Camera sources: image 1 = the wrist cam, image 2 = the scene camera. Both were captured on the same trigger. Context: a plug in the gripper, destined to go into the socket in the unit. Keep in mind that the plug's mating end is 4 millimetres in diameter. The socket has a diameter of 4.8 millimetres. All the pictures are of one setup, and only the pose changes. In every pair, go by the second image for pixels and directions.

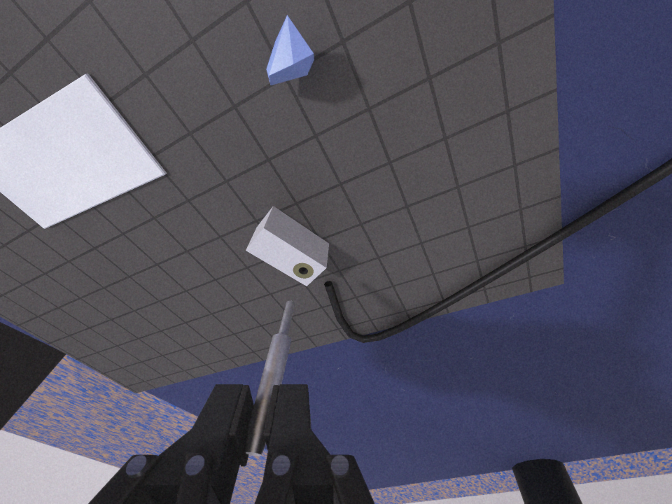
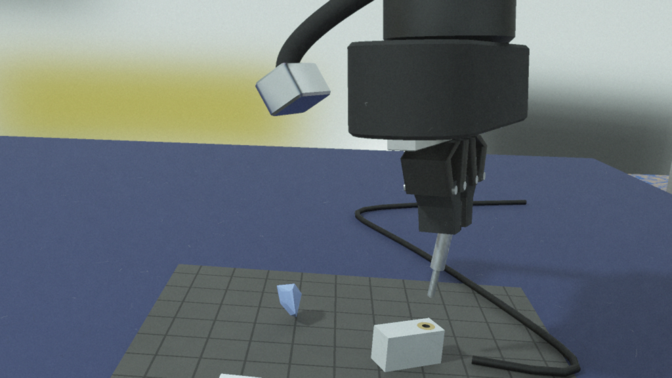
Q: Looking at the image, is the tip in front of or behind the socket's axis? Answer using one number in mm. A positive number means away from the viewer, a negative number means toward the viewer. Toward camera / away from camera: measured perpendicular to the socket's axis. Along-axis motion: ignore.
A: -3.5
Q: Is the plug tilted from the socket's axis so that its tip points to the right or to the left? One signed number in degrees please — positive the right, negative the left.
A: -6
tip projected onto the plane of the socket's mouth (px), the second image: [427, 328]
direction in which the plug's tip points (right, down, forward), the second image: [-0.16, 0.93, 0.34]

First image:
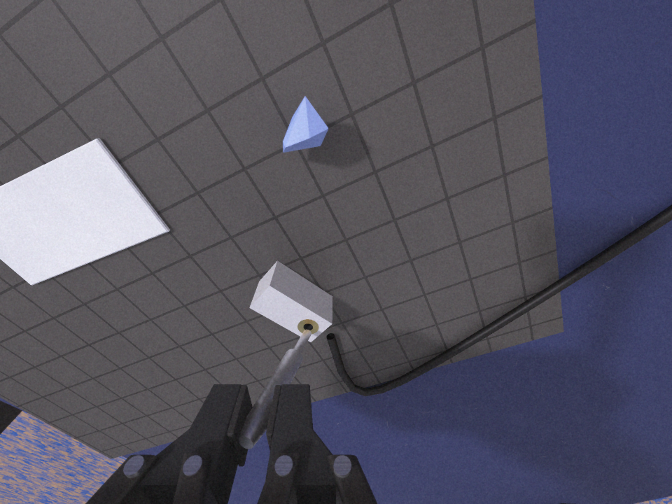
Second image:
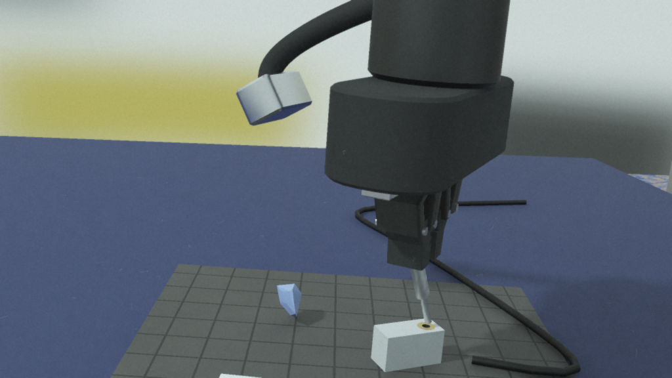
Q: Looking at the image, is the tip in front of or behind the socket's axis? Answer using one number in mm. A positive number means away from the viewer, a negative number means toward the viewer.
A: -0.3
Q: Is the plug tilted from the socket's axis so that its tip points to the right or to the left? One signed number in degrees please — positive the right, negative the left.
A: 15
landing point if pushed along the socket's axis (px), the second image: [428, 326]
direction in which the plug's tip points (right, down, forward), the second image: [0.21, 0.90, 0.37]

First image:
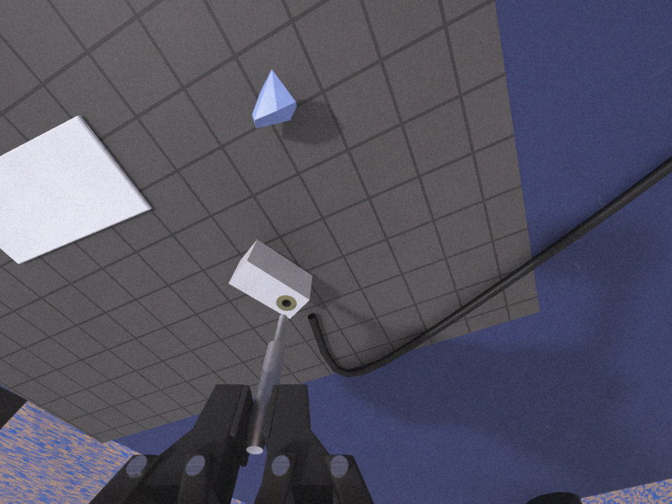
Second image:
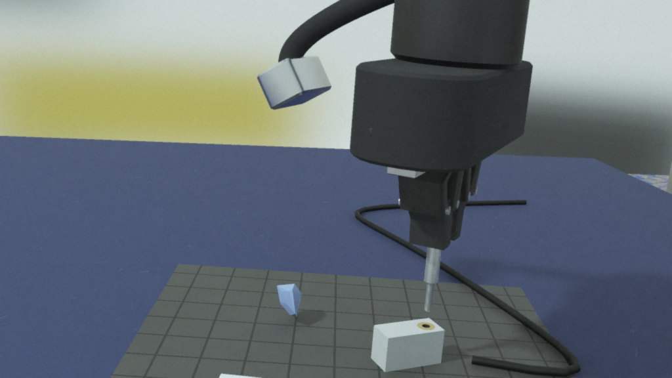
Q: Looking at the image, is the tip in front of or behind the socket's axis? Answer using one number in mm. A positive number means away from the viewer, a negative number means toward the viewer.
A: 0.0
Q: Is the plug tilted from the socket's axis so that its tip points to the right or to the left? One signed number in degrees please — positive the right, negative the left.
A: 0
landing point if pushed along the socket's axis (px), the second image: [426, 326]
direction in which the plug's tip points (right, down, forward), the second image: [-0.07, 0.97, 0.25]

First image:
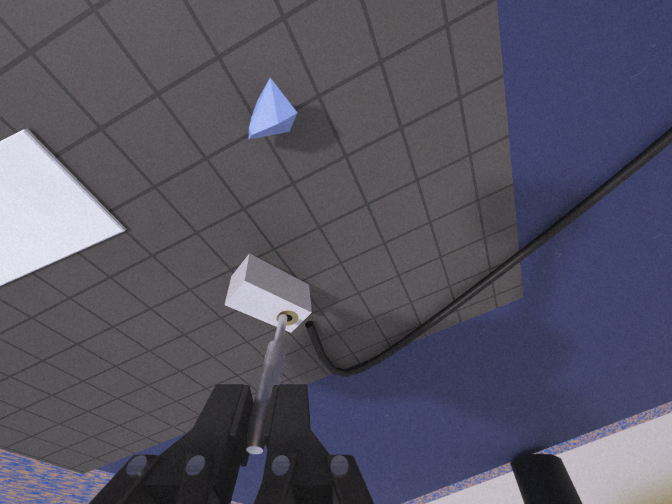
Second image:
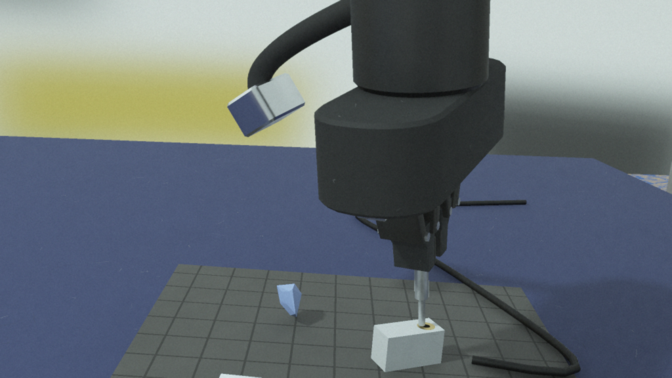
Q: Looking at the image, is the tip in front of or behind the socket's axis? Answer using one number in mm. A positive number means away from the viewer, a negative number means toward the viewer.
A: -1.0
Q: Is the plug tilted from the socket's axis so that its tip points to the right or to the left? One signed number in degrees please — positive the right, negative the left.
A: 6
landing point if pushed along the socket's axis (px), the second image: [421, 326]
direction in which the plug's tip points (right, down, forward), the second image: [0.04, 0.94, 0.34]

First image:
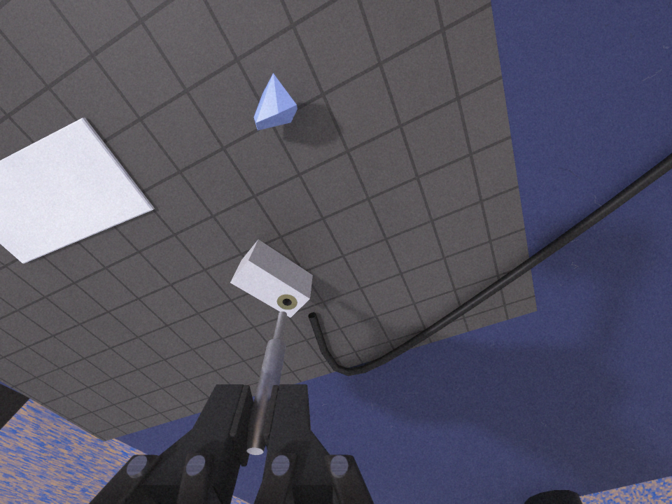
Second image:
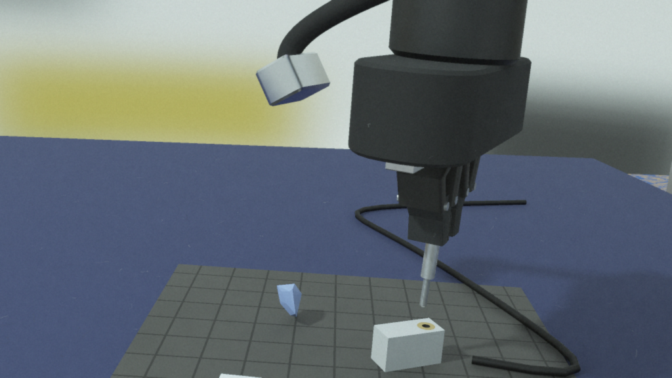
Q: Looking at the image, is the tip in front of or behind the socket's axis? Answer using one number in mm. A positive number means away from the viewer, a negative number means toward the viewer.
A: 0.9
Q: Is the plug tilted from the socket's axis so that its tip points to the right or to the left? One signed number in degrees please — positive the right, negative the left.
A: -3
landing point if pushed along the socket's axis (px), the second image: [420, 324]
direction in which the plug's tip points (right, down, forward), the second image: [-0.11, 0.96, 0.27]

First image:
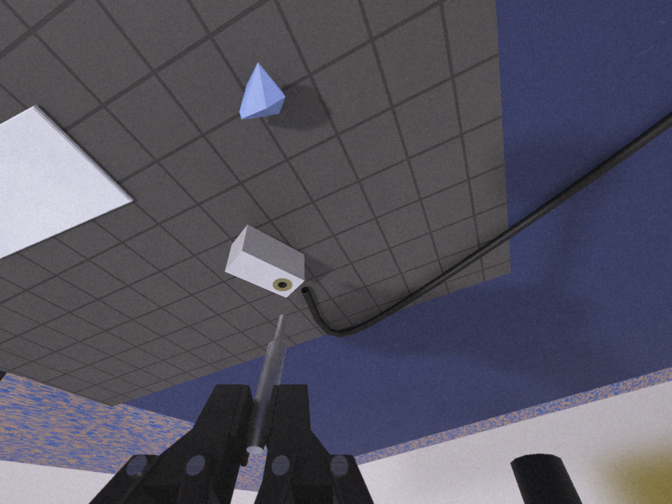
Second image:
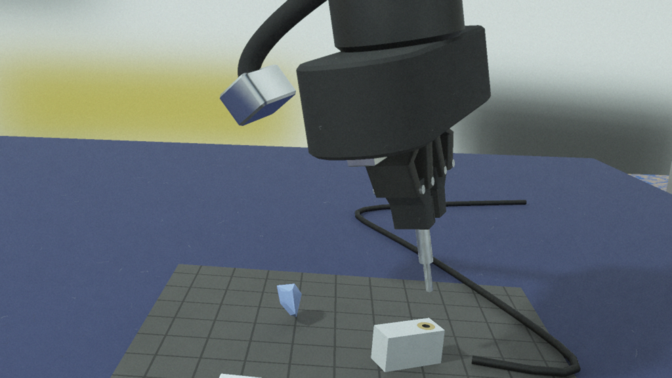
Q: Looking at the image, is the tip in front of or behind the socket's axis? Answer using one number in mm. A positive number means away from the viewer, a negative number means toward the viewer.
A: 1.5
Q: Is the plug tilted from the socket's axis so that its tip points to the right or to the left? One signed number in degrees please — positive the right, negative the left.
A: 12
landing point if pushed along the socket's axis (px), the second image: [426, 325]
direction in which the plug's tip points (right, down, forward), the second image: [0.14, 0.96, 0.25]
